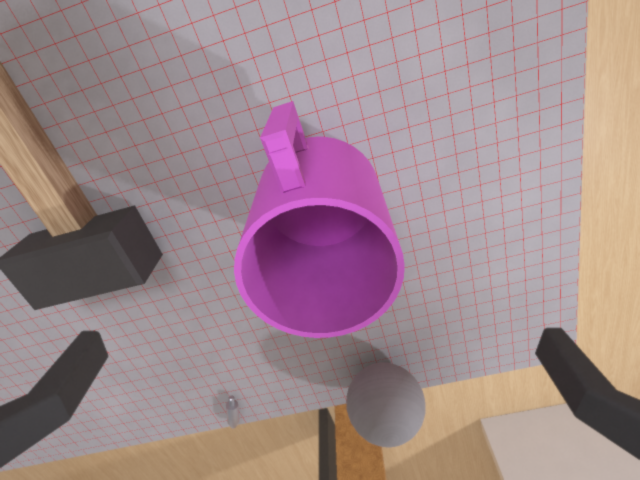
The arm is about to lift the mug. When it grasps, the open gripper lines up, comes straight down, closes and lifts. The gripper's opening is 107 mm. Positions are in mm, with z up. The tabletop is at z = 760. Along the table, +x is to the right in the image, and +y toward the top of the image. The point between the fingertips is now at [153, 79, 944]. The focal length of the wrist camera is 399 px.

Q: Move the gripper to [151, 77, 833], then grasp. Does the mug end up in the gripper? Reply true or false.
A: true
